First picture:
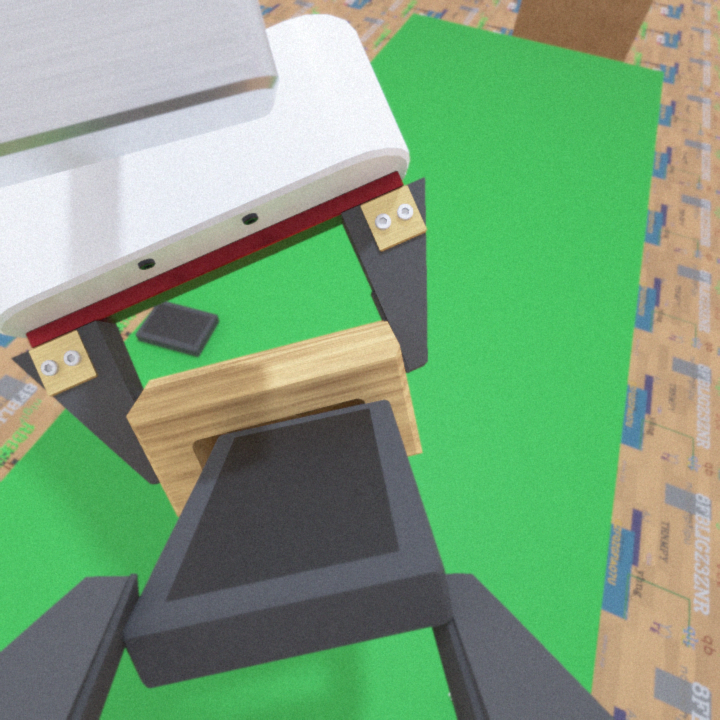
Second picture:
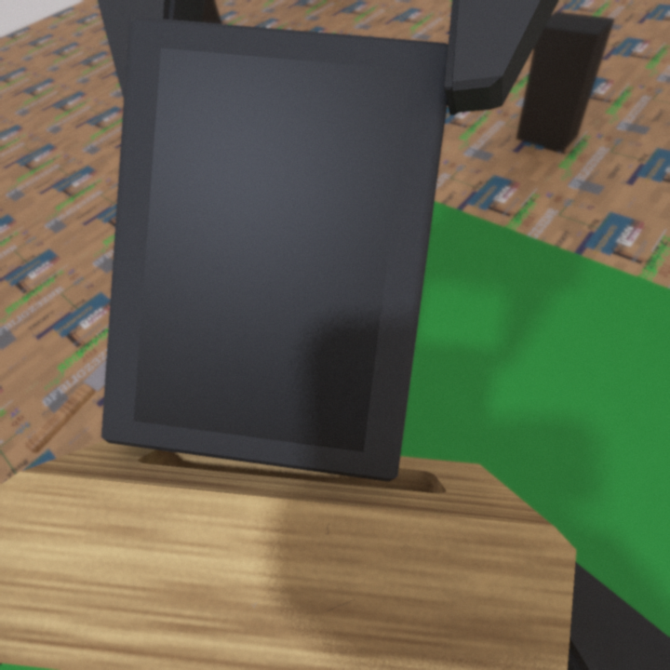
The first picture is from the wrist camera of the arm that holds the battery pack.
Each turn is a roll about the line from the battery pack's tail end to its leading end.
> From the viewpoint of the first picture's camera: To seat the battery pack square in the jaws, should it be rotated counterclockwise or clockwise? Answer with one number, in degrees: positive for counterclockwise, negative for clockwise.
-18
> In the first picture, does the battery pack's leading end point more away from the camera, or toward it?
away
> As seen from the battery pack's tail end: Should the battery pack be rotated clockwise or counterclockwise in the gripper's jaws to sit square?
clockwise
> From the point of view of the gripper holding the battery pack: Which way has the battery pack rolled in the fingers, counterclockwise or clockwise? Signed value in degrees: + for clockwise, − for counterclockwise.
-18
